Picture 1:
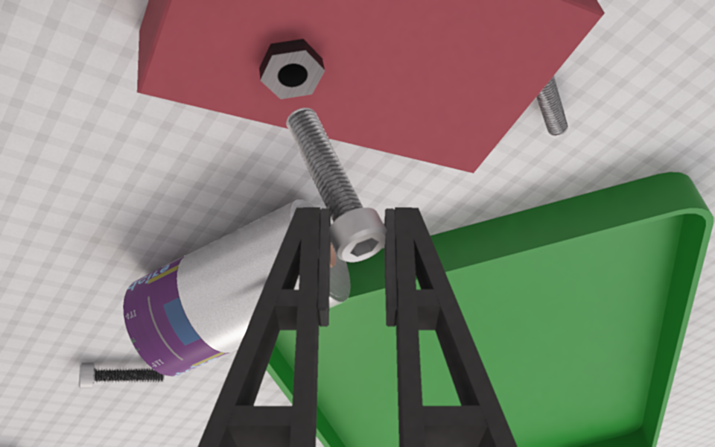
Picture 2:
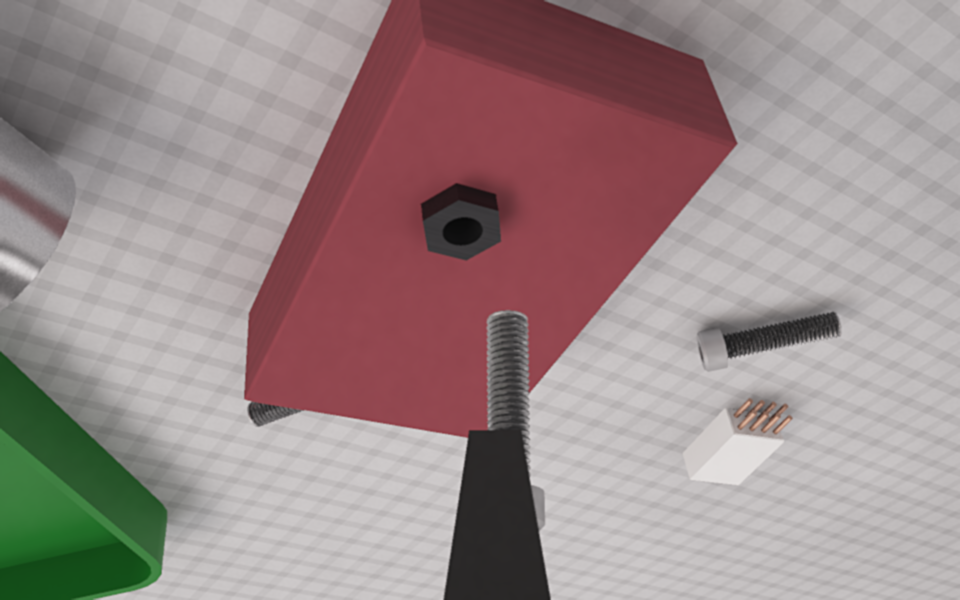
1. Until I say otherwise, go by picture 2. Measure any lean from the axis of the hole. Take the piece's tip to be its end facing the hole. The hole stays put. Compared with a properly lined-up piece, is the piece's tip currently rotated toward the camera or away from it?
The tip is rotated 13° toward the camera.
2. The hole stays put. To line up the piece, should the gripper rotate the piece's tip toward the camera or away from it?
Rotate the tip 13° away from the camera.
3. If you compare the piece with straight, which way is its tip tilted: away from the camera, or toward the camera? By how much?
Toward the camera, 13 degrees
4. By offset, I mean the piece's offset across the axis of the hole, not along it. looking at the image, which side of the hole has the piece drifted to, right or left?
right
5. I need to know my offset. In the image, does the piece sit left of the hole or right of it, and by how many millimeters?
Right of it, 4.7 mm
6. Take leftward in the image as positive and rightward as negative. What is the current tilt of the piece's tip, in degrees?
-7°
